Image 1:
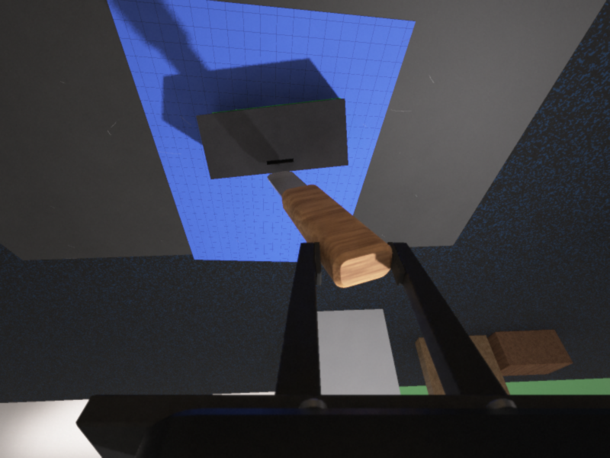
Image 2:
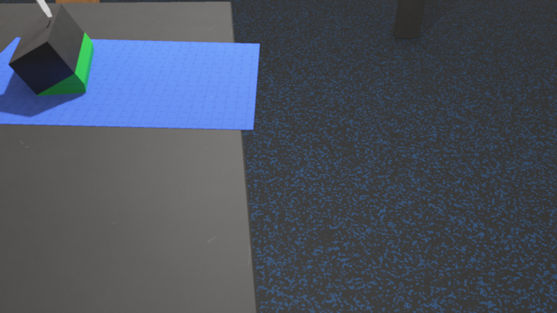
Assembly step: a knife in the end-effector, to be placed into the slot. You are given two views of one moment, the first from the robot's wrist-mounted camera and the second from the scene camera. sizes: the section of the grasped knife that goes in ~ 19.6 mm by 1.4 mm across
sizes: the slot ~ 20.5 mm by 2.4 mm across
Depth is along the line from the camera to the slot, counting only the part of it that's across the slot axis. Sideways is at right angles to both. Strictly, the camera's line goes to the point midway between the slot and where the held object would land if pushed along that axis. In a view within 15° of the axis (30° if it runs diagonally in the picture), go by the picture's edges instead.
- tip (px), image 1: [277, 172]
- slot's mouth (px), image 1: [279, 161]
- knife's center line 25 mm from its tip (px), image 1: [285, 181]
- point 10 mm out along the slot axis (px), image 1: [278, 164]
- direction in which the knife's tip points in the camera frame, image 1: [-0.29, -0.39, 0.87]
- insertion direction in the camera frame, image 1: [0.02, -0.39, 0.92]
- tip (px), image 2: [50, 17]
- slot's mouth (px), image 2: [48, 24]
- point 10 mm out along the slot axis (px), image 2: [42, 16]
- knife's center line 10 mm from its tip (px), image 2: [44, 8]
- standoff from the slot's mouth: 6 mm
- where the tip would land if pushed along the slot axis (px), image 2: [53, 21]
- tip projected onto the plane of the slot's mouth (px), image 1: [278, 171]
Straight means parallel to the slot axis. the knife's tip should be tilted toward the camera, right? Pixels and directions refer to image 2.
no
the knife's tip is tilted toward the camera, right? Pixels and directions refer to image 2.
yes
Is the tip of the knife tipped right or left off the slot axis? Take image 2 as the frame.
left
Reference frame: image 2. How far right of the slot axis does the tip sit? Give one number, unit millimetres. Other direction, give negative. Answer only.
+6
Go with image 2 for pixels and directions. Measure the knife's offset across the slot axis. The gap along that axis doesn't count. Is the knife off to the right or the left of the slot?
It's off to the right.
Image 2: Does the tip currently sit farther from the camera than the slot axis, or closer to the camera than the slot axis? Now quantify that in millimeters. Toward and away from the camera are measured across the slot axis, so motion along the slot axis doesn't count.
5 mm closer
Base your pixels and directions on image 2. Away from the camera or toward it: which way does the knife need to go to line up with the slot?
away
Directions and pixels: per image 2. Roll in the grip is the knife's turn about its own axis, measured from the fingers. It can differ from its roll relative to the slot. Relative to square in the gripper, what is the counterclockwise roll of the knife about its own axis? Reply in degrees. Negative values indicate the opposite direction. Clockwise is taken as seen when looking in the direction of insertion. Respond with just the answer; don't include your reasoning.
+7
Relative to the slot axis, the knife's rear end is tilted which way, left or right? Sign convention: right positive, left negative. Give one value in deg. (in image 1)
+18
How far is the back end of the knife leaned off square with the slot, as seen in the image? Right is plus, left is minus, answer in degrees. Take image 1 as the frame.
18°
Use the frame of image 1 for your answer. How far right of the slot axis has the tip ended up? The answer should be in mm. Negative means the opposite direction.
-1
